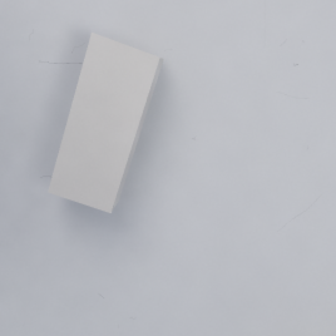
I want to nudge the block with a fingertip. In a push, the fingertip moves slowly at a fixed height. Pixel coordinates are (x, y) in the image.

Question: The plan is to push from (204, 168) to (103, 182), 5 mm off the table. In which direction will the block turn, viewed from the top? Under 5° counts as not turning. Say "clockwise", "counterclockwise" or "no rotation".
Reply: clockwise
